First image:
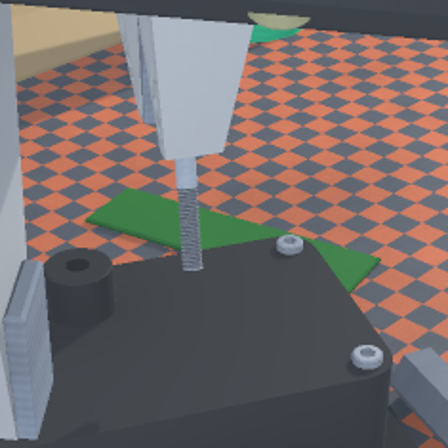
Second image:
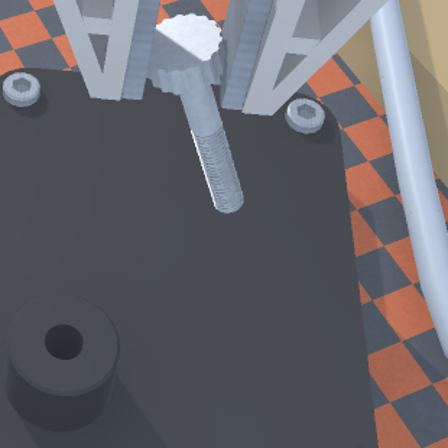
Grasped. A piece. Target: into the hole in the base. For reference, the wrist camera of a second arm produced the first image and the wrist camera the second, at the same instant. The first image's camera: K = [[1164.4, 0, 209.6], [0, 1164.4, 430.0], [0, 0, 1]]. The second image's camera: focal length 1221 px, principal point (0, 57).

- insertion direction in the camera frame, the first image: [0.02, 0.77, 0.64]
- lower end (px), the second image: (229, 201)
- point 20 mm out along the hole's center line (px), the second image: (77, 255)
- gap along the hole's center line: 7.1 mm
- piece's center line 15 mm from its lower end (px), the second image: (206, 125)
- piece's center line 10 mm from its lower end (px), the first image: (189, 215)
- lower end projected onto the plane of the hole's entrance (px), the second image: (219, 232)
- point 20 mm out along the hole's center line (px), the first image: (67, 175)

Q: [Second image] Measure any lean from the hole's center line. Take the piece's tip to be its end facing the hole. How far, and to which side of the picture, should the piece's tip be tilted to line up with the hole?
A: 21° to the left
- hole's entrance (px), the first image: (77, 265)
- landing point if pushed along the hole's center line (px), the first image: (194, 300)
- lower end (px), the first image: (192, 268)
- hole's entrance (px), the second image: (64, 341)

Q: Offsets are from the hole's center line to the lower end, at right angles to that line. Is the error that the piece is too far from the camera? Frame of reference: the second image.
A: Yes

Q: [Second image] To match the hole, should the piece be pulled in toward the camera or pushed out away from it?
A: Pulled in
